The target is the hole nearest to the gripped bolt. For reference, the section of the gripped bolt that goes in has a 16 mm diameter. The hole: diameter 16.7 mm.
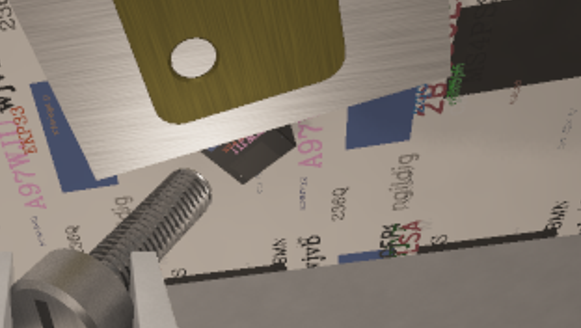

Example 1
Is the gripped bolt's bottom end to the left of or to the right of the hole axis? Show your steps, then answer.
Tip at [190, 190], hole at [193, 60]
Gap along the axis ≈ 70.7 mm
Pushed straight in, it lands at [175, 65]
Its miss has a component of 18.9 px left
Scale that way ≈ 2.74 px/mm
Offset = 18.9 / 2.74 = 6.9 mm
Answer: Left
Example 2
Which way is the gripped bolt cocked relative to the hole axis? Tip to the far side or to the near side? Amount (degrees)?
Far side, 13°
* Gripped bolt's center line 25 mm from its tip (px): [149, 232]
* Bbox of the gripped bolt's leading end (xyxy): [169, 169, 212, 210]
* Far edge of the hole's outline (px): [196, 79]
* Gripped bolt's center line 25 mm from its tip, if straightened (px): [197, 247]
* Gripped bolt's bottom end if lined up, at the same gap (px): [213, 184]
